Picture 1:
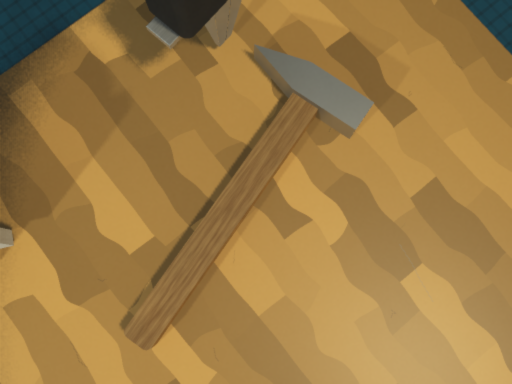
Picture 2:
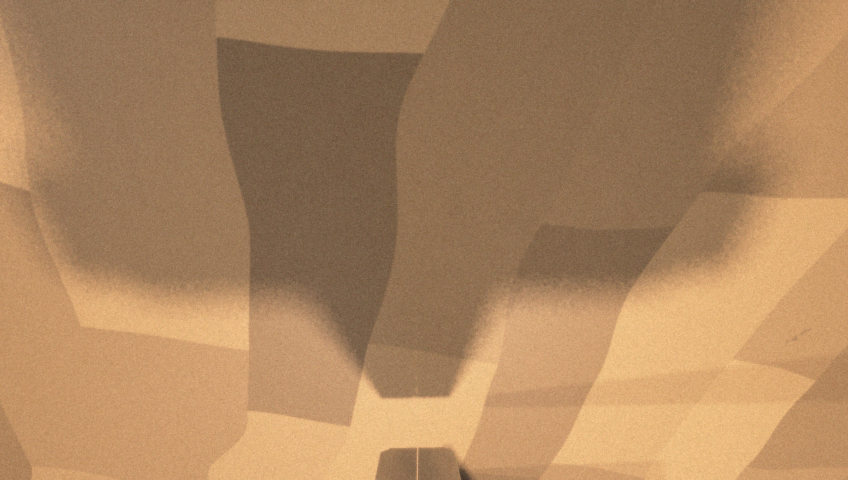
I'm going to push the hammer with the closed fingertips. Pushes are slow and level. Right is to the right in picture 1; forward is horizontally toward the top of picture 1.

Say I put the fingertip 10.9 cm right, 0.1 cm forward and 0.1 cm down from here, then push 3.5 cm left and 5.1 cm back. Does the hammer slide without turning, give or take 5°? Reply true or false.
true
